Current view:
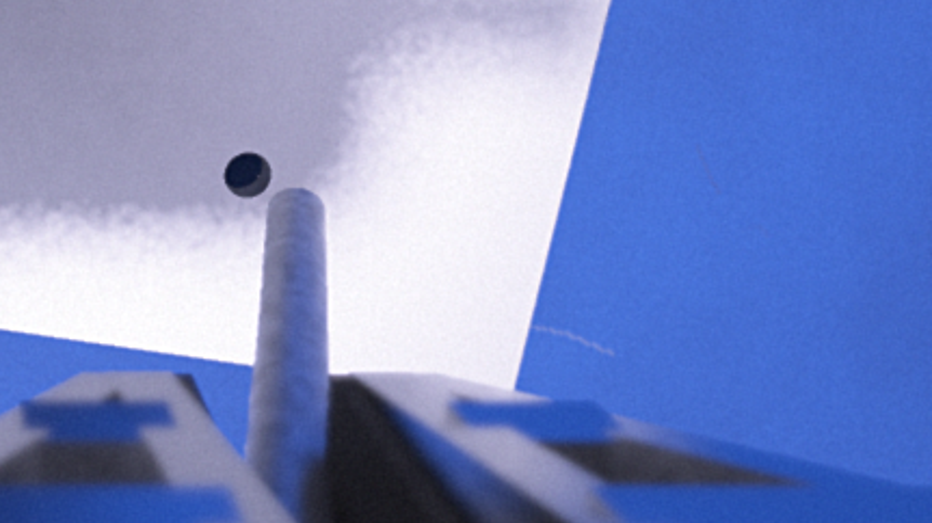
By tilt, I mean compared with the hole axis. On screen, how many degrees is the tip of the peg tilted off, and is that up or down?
8°, up
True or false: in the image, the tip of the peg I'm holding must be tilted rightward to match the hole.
False
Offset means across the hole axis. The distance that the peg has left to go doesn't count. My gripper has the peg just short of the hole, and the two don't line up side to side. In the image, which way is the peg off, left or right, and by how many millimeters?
Left, 4.2 mm
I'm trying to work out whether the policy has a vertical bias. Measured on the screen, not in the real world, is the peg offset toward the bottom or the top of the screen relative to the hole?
Top
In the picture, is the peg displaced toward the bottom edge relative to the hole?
No
